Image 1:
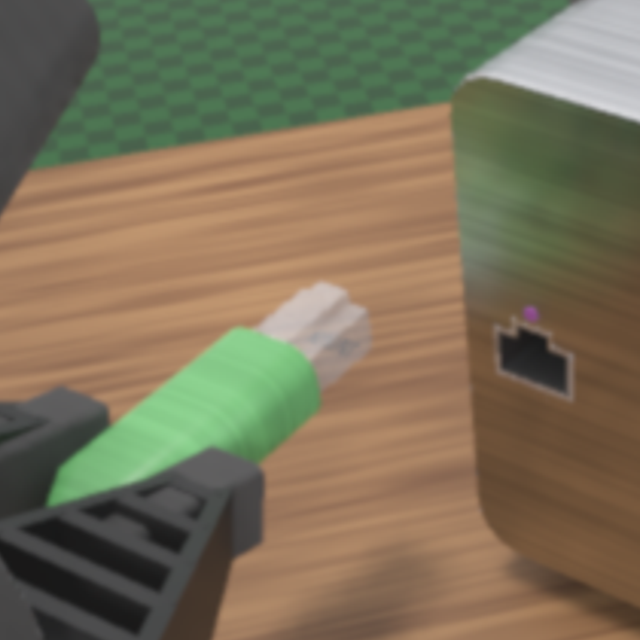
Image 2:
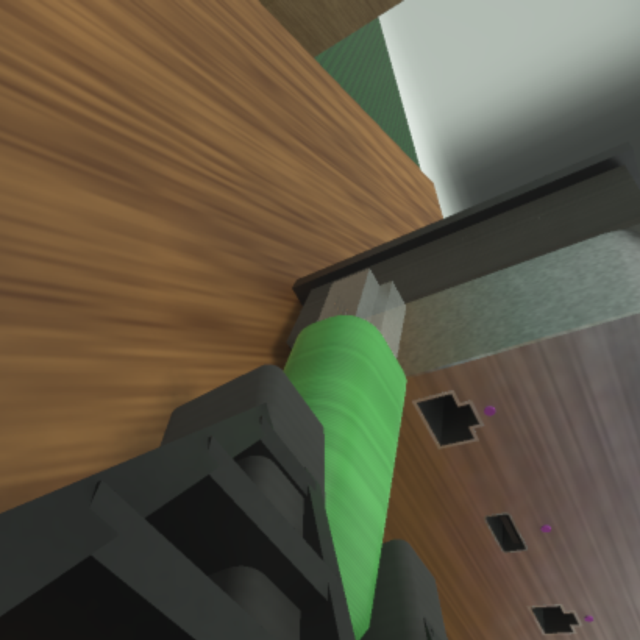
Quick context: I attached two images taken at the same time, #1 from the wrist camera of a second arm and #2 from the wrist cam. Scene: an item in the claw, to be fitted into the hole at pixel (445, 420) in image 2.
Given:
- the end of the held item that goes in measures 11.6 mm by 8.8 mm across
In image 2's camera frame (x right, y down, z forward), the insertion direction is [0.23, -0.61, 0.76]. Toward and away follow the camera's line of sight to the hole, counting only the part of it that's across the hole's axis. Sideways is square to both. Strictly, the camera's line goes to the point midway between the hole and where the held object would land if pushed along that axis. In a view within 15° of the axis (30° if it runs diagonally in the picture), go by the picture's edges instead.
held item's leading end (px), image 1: (339, 316)
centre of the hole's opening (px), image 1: (533, 363)
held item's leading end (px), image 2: (368, 304)
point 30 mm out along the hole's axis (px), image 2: (435, 554)
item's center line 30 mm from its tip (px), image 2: (329, 442)
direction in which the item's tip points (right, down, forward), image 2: [0.22, -0.64, 0.73]
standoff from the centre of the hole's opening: 5.3 mm
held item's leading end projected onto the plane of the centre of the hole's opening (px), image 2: (373, 288)
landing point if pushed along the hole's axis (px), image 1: (362, 299)
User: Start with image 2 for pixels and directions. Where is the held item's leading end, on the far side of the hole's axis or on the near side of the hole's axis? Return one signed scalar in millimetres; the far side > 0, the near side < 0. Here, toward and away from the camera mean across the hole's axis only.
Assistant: -26.5
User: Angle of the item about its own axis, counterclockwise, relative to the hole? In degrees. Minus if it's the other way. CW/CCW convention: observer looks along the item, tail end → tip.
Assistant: 0.3
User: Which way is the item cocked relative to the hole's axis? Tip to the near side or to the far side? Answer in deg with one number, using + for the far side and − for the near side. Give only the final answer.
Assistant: -2.5
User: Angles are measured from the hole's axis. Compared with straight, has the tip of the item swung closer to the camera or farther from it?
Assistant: closer
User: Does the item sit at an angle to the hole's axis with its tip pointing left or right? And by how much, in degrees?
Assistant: left, 0.5°
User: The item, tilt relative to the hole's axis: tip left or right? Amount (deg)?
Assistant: left, 0.5°
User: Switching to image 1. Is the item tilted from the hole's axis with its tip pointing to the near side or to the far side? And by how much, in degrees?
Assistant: far side, 1.0°
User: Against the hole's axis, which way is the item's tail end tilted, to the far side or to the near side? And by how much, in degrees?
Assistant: near side, 1.0°
